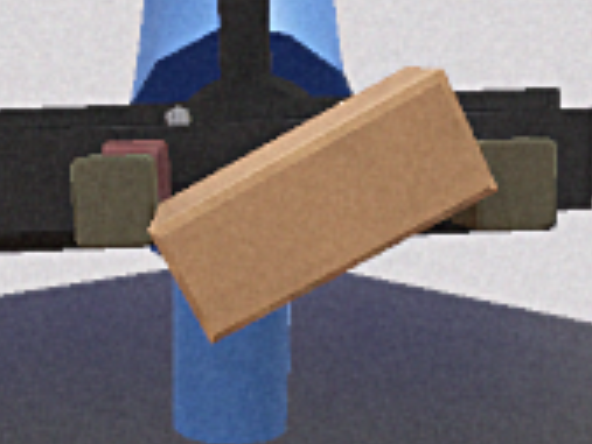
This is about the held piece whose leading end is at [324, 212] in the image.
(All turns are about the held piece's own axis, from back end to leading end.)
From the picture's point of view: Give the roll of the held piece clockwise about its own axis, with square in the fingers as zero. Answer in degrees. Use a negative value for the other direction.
-26
